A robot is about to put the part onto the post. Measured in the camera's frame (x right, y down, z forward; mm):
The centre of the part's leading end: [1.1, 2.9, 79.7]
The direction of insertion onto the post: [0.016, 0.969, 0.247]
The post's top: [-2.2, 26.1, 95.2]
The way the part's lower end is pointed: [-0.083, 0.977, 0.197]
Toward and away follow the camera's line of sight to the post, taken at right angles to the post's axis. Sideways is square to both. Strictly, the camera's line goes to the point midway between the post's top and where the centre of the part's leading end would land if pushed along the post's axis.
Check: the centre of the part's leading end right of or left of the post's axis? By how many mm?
Right, 3.6 mm
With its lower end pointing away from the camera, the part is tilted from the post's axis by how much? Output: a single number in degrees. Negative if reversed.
-3
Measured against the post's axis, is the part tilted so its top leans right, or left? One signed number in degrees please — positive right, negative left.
+6
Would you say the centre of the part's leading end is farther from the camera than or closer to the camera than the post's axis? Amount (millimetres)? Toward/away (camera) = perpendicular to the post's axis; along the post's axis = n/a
Closer, 9.4 mm
